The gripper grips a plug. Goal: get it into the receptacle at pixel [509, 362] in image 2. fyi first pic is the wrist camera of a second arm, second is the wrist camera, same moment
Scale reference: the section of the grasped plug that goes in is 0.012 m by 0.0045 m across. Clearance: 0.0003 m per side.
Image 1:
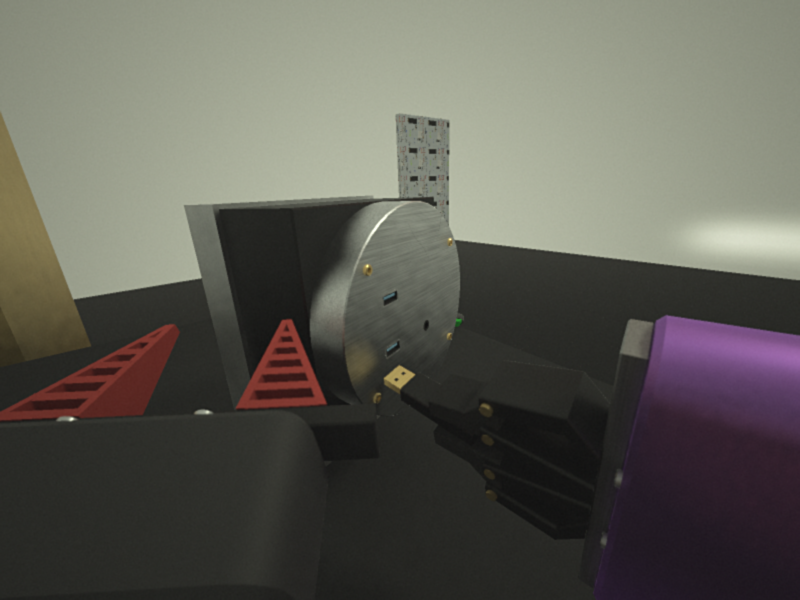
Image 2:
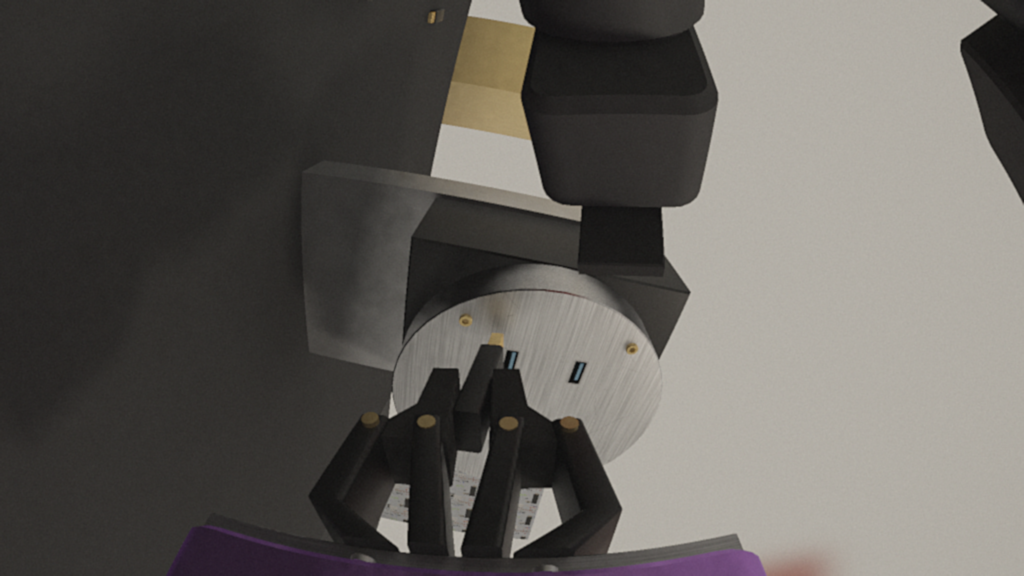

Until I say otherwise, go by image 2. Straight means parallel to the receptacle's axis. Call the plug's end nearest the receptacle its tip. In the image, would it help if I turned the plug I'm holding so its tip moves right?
No
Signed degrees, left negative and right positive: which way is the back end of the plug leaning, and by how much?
-8°
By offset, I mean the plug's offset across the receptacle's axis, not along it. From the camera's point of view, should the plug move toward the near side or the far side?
Toward the far side.
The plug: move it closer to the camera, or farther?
Farther
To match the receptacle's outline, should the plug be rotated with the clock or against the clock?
with
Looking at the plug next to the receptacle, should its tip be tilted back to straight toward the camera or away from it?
Its tip should be tilted back toward the camera.
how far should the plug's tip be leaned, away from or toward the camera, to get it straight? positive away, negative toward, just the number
-8°
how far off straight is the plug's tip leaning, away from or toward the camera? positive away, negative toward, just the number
+8°
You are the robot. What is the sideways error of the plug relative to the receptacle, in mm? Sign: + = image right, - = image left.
-5.2 mm
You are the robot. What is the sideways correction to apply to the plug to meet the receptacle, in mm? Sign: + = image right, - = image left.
+5.2 mm
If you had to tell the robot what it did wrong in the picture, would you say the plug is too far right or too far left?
I'd say it's too far left.
